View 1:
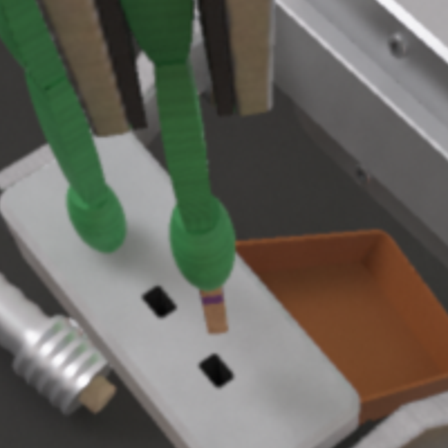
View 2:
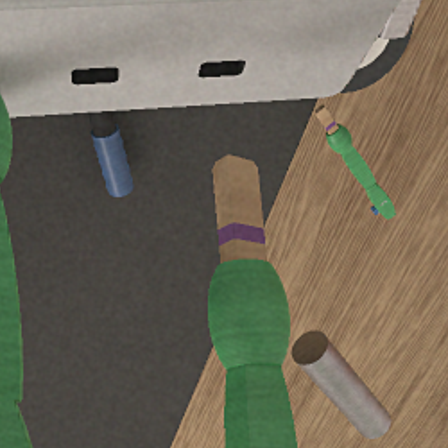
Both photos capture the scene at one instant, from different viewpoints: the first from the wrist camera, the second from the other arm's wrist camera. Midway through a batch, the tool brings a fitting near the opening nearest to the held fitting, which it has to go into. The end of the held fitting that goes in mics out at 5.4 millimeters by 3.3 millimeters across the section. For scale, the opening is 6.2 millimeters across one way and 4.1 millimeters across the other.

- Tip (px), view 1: (217, 321)
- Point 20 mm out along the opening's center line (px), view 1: (203, 314)
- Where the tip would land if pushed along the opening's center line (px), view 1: (224, 360)
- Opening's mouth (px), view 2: (221, 69)
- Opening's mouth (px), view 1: (216, 370)
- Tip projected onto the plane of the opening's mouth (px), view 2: (219, 60)
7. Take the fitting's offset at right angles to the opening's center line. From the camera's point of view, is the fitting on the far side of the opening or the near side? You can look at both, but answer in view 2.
The near side
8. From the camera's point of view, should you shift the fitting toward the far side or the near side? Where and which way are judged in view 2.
The far side
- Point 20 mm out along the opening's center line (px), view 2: (242, 212)
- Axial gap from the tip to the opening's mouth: 14.0 mm
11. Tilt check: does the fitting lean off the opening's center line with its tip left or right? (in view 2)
Right
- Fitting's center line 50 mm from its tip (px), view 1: (174, 81)
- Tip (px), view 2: (234, 162)
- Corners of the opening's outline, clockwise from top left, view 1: (196, 364), (215, 351), (236, 376), (217, 390)
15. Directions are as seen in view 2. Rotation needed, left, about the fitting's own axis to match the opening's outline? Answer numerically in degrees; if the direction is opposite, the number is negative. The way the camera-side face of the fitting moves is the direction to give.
31
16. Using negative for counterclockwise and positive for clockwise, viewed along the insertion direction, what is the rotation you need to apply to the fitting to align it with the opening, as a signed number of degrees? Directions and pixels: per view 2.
-31°
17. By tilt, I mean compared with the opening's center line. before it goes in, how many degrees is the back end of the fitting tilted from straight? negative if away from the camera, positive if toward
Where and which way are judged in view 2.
+3°
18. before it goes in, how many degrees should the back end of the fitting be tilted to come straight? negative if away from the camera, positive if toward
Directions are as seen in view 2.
-3°
